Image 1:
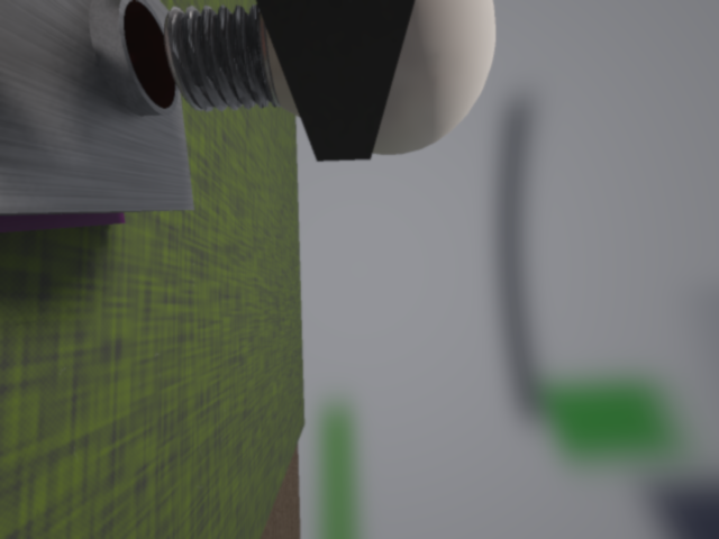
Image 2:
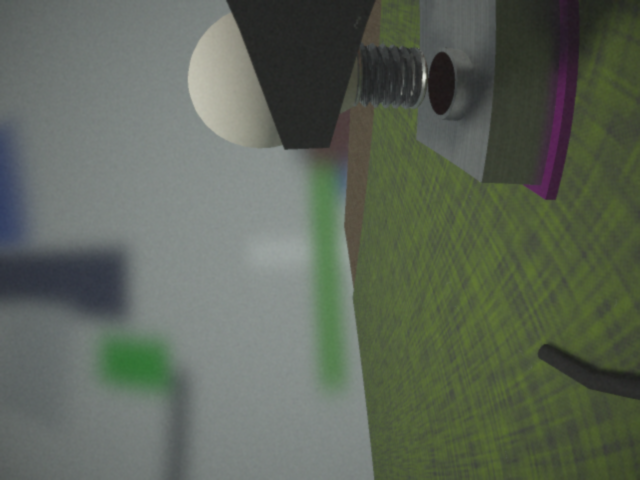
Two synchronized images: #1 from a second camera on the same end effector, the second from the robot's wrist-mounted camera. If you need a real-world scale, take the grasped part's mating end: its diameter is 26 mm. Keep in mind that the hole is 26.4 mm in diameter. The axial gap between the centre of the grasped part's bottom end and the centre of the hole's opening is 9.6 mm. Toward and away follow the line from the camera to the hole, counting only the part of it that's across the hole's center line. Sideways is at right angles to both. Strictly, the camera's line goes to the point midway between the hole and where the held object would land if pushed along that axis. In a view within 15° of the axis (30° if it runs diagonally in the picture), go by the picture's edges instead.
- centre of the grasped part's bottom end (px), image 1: [186, 63]
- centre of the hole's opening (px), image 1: [153, 58]
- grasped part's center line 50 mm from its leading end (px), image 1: [361, 54]
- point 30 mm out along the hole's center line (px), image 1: [258, 55]
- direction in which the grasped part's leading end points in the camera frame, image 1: [-1.00, 0.06, -0.01]
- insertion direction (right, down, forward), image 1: [-1.00, 0.04, -0.03]
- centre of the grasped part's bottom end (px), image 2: [416, 78]
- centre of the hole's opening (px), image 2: [440, 83]
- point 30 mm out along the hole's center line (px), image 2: [366, 78]
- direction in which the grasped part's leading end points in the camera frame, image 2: [1.00, -0.04, 0.05]
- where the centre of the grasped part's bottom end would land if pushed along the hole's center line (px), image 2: [438, 80]
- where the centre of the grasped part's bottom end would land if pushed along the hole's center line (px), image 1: [152, 63]
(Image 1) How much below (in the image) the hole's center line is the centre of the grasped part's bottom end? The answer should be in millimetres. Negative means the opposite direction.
1
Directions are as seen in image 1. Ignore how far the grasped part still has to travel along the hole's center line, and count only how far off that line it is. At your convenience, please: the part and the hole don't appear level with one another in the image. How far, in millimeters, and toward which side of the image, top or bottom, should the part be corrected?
Toward the top, 1 mm
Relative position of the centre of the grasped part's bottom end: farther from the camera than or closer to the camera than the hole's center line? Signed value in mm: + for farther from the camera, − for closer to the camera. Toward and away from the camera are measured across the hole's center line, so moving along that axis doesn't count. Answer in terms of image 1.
-2
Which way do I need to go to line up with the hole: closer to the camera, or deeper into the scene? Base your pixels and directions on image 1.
Deeper into the scene.
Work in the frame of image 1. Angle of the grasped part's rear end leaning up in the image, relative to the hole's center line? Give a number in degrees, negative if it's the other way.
1.1
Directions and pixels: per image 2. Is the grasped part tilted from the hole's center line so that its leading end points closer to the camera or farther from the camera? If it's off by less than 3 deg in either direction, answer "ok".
ok
